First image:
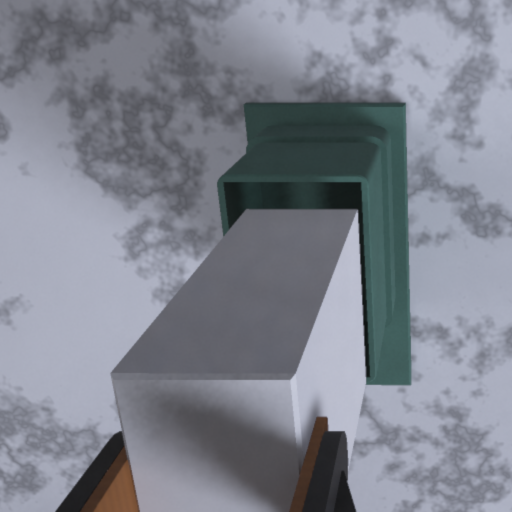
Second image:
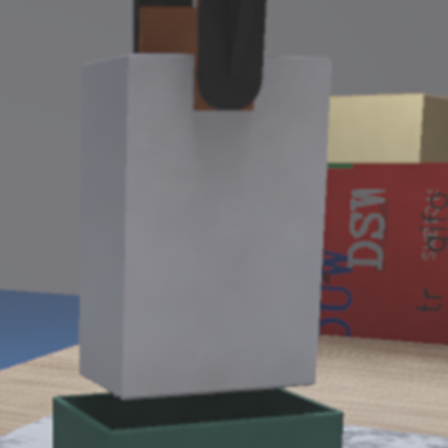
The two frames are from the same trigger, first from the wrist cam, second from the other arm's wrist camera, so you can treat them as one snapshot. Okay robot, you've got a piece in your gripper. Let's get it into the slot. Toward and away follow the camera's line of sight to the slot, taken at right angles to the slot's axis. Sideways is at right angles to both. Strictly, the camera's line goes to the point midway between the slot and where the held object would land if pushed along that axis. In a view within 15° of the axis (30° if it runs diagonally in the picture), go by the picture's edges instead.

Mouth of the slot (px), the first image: (300,285)
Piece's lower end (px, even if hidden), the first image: (309,298)
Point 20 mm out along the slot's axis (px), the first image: (285,317)
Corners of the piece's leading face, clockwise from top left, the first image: (250,211), (355,211), (363,378), (268,378)
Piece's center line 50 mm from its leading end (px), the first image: (266,401)
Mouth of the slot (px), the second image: (193,403)
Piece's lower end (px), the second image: (194,381)
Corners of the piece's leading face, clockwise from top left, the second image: (82,376), (255,365), (311,385), (123,399)
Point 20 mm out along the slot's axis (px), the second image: (195,328)
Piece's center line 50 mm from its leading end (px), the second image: (199,190)
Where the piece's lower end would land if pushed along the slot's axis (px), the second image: (193,400)
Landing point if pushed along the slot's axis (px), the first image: (312,290)
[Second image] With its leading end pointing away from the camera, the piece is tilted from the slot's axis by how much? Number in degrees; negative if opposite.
0
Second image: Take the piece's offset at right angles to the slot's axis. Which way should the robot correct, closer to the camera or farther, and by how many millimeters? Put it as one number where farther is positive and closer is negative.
-3.9 mm
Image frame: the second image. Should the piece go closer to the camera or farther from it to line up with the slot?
Closer
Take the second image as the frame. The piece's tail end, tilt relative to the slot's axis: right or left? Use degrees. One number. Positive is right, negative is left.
0
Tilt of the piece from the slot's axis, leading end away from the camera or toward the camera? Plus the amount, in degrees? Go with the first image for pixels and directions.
0°
